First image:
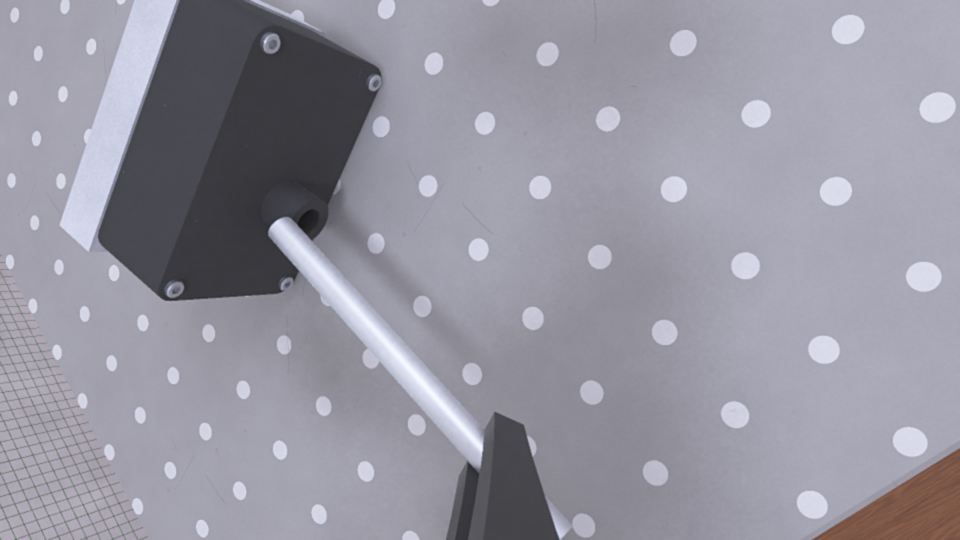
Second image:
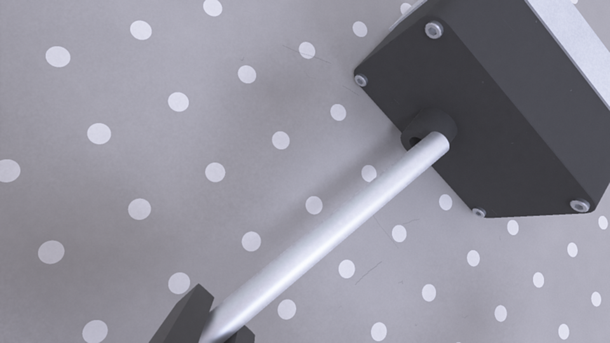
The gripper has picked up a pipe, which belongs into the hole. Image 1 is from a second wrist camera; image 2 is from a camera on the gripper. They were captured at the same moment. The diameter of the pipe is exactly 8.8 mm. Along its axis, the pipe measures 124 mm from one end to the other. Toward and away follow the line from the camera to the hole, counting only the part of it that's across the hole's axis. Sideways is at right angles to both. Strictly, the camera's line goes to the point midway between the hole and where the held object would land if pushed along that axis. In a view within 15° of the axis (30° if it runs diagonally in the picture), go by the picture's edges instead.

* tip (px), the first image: (280, 228)
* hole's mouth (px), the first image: (309, 222)
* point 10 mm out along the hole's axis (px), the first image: (329, 236)
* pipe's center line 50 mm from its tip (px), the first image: (379, 337)
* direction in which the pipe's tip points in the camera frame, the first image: [-0.68, -0.66, 0.33]
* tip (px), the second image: (438, 142)
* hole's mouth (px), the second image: (419, 146)
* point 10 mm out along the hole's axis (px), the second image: (405, 164)
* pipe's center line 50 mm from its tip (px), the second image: (338, 225)
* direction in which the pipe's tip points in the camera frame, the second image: [0.74, -0.55, 0.38]
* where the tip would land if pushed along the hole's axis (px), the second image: (443, 136)
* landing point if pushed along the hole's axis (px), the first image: (274, 223)
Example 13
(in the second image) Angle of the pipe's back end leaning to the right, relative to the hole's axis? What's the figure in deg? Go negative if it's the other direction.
-10
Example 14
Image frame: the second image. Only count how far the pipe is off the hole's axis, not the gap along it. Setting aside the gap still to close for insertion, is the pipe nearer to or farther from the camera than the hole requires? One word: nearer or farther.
nearer
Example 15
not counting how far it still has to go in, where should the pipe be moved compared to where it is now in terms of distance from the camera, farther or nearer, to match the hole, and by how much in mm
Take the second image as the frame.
farther, 15 mm
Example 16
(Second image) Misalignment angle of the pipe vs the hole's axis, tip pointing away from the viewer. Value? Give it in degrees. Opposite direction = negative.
4
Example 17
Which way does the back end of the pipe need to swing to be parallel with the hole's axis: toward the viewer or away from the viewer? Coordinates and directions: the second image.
away
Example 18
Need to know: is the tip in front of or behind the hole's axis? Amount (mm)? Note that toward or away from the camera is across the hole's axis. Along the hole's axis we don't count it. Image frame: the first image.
in front, 14 mm
